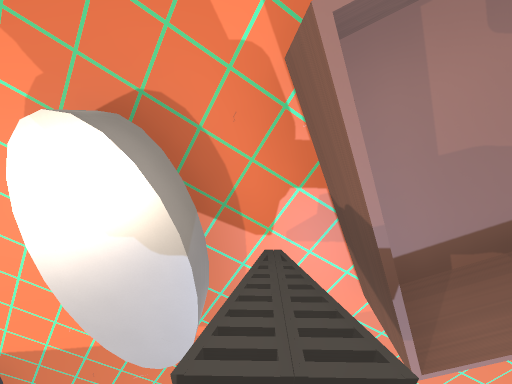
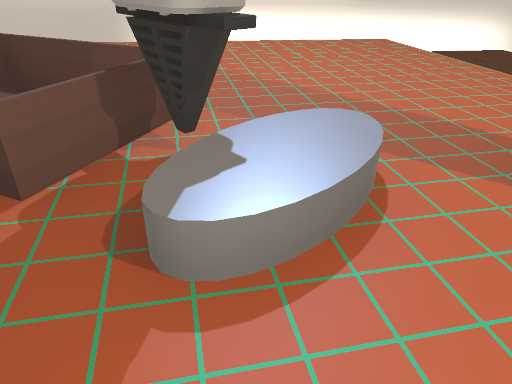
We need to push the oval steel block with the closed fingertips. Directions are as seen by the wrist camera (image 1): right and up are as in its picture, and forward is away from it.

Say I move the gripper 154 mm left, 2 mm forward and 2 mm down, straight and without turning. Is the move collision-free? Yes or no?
No

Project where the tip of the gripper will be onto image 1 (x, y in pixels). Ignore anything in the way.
[14, 256]

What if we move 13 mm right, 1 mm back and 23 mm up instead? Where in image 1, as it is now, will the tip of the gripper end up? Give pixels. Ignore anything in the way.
[295, 216]
